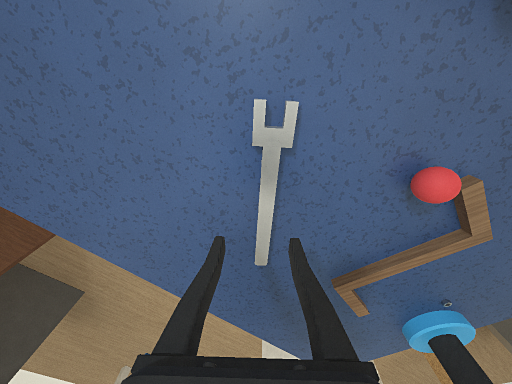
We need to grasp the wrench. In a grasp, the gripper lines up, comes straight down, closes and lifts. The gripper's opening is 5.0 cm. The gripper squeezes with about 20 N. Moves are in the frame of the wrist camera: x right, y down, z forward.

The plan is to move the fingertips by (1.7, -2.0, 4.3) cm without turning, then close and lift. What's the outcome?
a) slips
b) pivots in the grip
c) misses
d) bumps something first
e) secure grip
e

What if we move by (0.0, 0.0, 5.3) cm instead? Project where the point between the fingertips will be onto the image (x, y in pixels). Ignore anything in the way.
(256, 230)
